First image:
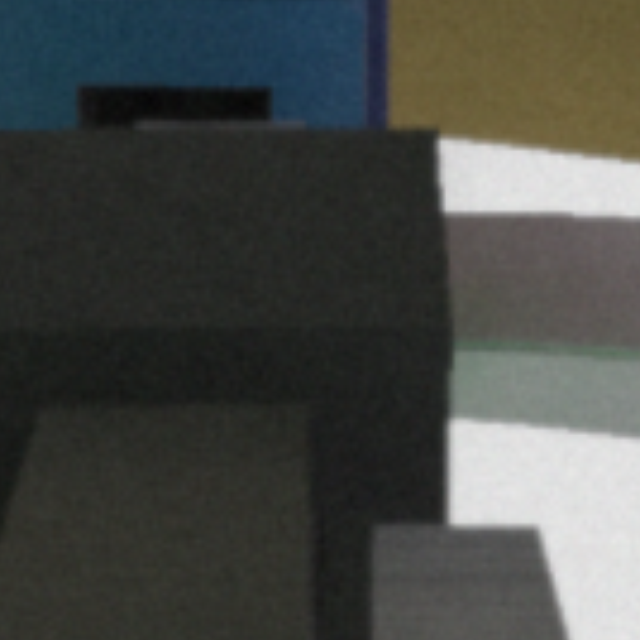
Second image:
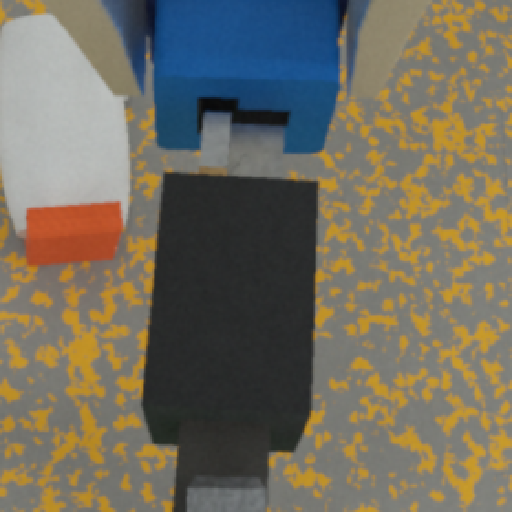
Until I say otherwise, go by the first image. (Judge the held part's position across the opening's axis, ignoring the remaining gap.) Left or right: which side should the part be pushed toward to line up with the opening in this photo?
left

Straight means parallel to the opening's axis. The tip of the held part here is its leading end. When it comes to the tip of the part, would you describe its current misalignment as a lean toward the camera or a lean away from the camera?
Away
